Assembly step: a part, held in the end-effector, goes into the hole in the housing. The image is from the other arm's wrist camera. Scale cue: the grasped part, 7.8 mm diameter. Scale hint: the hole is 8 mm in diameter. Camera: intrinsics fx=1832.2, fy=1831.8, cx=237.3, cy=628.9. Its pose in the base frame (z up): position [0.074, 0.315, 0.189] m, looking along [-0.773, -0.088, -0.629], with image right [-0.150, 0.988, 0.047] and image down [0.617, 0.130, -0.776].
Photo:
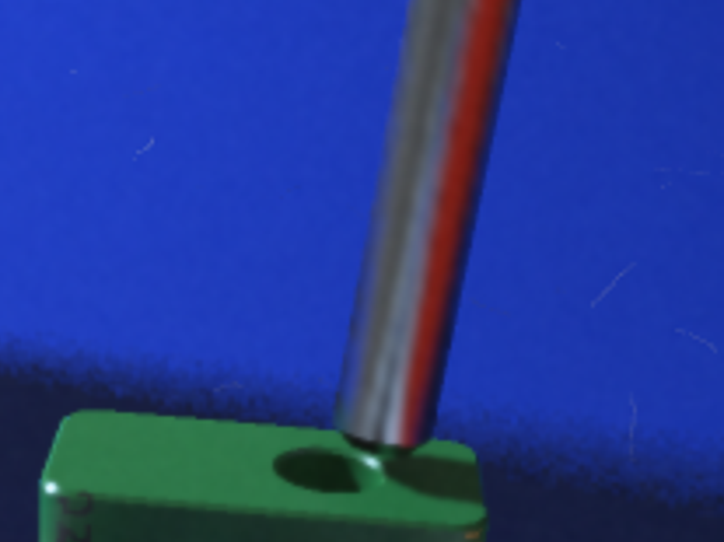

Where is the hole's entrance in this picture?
(329, 469)

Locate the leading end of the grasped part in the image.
(378, 446)

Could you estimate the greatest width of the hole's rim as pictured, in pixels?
105 px

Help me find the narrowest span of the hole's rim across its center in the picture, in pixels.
42 px

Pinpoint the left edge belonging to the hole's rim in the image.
(277, 463)

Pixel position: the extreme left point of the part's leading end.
(346, 440)

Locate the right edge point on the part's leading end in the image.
(410, 451)

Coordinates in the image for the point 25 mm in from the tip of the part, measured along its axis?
(443, 110)

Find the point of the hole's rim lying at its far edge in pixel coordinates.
(332, 449)

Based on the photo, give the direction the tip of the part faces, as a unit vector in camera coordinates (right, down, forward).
[-0.16, 0.91, 0.37]

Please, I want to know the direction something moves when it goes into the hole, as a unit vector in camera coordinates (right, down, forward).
[-0.07, 0.87, 0.48]

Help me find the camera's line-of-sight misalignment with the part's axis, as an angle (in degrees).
75 degrees

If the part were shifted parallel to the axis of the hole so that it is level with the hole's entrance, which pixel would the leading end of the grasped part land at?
(376, 465)

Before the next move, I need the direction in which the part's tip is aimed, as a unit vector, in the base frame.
[0.30, -0.07, -0.95]

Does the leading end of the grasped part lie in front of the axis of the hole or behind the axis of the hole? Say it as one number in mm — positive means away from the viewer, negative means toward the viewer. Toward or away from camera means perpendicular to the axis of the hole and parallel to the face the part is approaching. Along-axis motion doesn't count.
1.7

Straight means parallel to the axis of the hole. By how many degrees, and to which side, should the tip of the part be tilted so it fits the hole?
4° to the right

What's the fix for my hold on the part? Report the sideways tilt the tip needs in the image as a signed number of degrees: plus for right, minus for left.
4°

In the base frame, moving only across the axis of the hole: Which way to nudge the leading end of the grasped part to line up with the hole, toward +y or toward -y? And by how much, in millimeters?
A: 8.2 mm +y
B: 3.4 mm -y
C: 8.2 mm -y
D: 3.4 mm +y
B

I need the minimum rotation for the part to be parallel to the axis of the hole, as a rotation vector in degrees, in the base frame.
[4, 7, 1]

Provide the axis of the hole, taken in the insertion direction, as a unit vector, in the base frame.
[0.18, 0.00, -0.98]

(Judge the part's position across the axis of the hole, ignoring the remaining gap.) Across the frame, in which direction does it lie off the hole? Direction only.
right

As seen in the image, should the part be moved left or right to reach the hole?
Left

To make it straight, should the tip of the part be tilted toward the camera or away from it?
The tip should be tilted 7° away from the camera.

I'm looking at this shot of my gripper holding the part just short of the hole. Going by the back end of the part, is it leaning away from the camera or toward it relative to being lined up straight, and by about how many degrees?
Away from the camera, 7°
